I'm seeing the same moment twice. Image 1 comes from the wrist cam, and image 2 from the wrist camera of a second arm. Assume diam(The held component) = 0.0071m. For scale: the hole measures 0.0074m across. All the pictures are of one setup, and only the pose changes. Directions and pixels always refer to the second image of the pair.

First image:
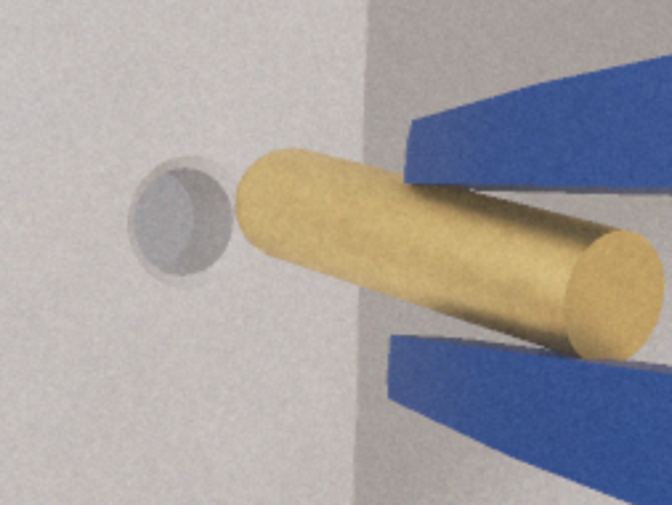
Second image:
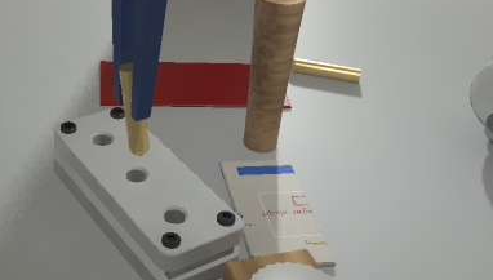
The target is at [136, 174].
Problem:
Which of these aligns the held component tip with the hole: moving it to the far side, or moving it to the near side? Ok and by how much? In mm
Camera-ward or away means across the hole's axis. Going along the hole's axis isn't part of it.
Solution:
far side, 2 mm
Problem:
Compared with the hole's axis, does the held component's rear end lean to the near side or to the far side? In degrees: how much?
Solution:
far side, 4.0 degrees

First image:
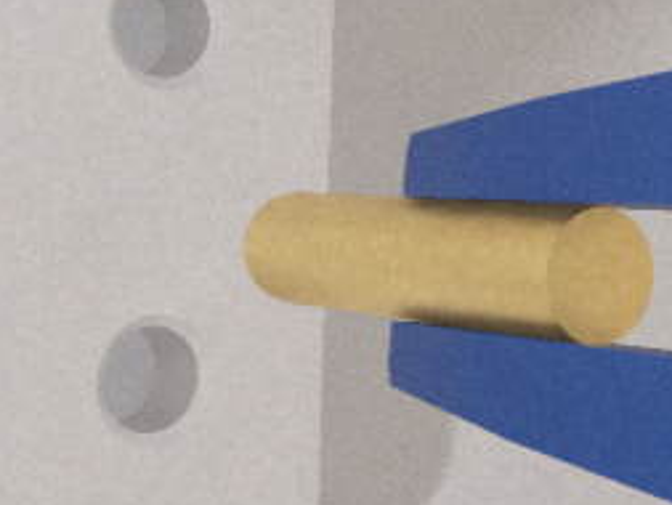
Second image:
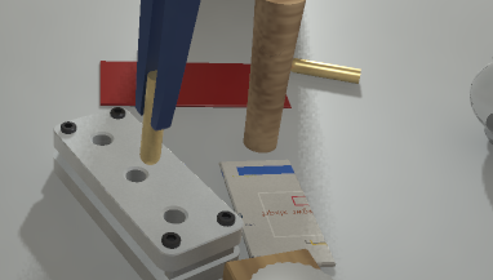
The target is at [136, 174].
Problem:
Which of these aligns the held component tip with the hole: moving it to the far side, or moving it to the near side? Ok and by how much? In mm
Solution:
far side, 9 mm
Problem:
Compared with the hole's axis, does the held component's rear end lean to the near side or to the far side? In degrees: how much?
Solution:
far side, 1.8 degrees

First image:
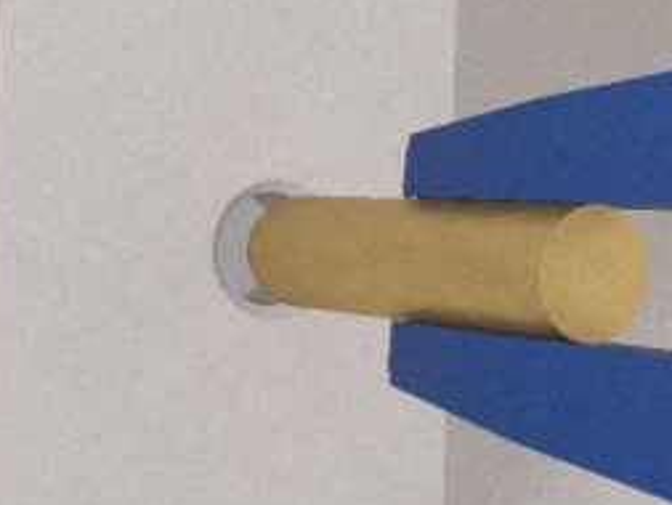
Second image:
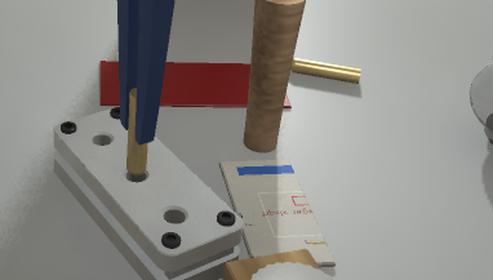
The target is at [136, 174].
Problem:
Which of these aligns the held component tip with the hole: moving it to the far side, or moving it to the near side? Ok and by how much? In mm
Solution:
0 mm
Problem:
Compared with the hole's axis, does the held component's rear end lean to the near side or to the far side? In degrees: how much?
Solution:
0.0 degrees

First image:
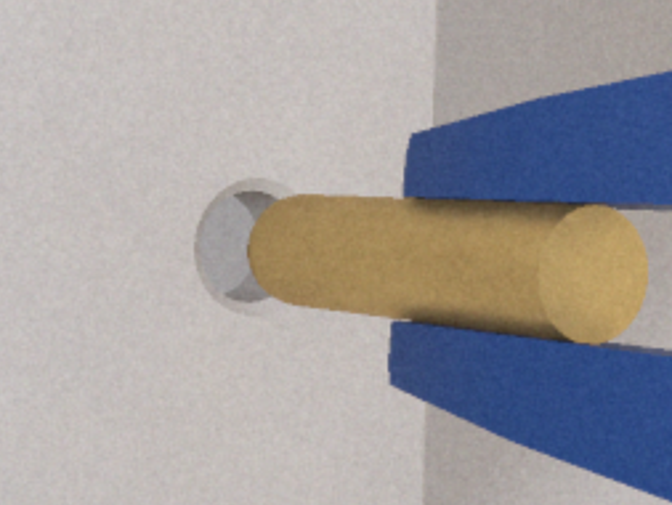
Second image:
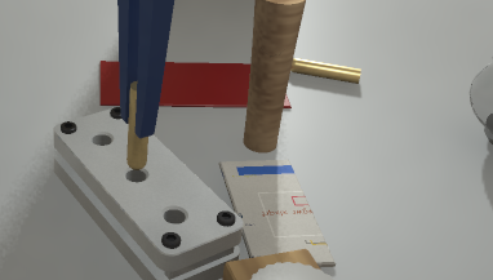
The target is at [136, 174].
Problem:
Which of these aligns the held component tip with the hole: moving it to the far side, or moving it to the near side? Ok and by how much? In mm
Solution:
0 mm
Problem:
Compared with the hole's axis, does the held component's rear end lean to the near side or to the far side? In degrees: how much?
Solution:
far side, 0.1 degrees
